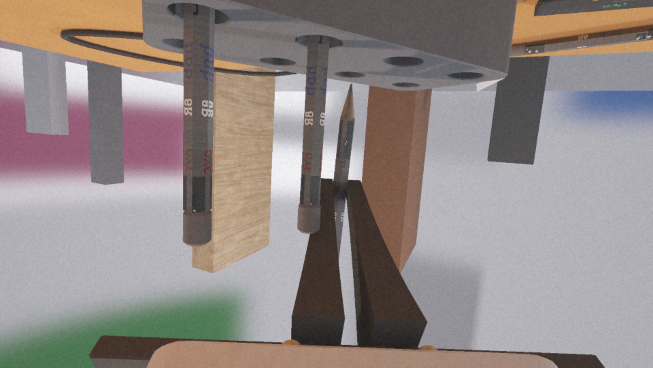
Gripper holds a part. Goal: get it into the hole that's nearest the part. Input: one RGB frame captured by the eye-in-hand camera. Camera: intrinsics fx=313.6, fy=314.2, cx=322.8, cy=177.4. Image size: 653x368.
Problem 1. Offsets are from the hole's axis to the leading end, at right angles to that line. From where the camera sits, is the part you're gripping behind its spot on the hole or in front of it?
In front

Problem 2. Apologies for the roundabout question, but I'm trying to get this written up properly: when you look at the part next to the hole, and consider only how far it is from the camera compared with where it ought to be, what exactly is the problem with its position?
It's too close to the camera

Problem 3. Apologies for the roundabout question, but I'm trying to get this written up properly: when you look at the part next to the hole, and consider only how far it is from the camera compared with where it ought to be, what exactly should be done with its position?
Move it farther from the camera

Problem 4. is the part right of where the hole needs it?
yes

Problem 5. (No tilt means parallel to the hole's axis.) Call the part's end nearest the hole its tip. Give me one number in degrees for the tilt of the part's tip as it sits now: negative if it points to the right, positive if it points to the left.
-2°

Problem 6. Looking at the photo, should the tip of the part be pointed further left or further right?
It should be pointed further left.
